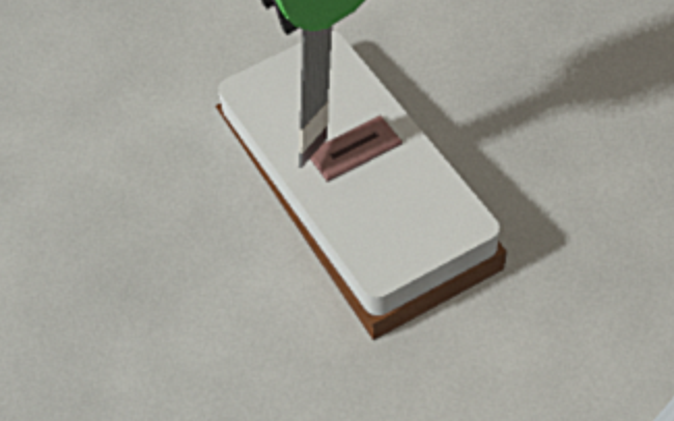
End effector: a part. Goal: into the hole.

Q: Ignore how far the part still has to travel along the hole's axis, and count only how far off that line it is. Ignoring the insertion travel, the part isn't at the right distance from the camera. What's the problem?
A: It's too close to the camera.
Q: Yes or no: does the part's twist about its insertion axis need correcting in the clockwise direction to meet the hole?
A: Yes
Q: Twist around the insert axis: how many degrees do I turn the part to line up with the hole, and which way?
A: 30°, clockwise
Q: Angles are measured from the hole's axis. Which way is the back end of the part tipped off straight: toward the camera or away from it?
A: The back end is tipped away from the camera.
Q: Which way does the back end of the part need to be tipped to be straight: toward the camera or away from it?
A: The back end needs to be tipped toward the camera.
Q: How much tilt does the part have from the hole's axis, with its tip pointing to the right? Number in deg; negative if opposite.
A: -7
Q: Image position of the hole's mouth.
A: (354, 145)
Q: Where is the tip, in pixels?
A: (312, 152)
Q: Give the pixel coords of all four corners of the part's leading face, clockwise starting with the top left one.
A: (323, 137), (327, 139), (301, 168), (298, 167)
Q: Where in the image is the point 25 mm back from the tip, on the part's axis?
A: (316, 51)
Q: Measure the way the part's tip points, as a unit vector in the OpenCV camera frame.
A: [-0.05, 0.54, 0.84]
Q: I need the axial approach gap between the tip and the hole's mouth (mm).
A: 2 mm
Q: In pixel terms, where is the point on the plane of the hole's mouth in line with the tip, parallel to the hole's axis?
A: (313, 160)
